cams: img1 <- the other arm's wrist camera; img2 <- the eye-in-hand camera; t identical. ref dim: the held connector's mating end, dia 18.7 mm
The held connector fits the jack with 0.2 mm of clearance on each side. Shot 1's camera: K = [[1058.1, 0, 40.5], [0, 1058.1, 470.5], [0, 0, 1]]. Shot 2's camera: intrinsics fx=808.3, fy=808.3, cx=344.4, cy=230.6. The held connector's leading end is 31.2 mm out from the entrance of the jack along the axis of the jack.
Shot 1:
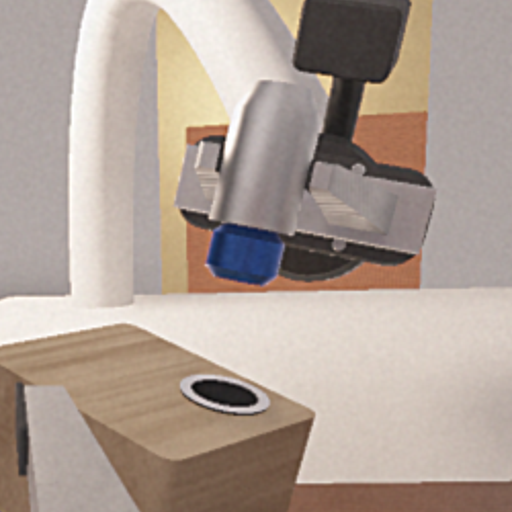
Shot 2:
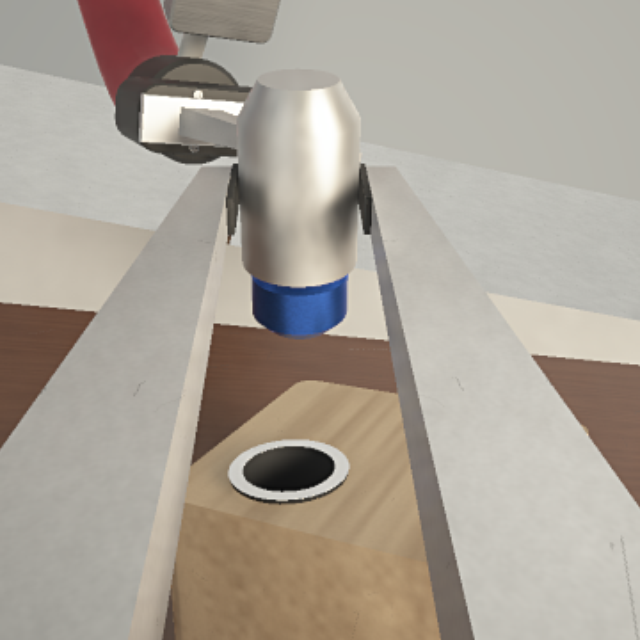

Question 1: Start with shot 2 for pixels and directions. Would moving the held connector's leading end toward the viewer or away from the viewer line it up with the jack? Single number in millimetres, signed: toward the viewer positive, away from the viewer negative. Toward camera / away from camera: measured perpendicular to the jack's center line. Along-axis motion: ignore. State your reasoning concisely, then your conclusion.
Shot 2: tip at (300, 321), jack at (289, 467)
Shot 1: tip at (238, 281), jack at (224, 393)
Let g be the gap along the axis, d the offset away from shot 2's camera, and s the offset to the right in shot 2
s ≈ 3.4 mm
In shot 2 it looks 27.7 mm out along the axis: 0.88 g + 0.48 d - 0.01 s = 27.7
In shot 1 it looks 29.0 mm out along the axis: 0.93 g - 0.36 d + 0.03 s = 29.0
Solving: g = 31.3 mm, d = 0.5 mm
Answer: 0.5
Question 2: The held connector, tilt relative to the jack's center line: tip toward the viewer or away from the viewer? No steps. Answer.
Away
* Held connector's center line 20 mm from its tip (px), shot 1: (256, 203)
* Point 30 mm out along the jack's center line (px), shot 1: (250, 288)
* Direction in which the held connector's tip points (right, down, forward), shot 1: [-0.19, 0.95, 0.24]
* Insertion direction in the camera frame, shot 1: [-0.14, 0.88, 0.46]
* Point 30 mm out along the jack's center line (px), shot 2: (283, 328)
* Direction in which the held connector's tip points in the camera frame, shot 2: [-0.02, 0.90, 0.43]
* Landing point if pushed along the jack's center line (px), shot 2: (305, 465)
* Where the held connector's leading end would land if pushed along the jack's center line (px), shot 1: (212, 390)
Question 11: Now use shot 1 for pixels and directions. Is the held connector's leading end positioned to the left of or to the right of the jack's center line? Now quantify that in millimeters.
Left, 3.4 mm
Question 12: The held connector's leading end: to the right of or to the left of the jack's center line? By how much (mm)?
Left, 3.4 mm
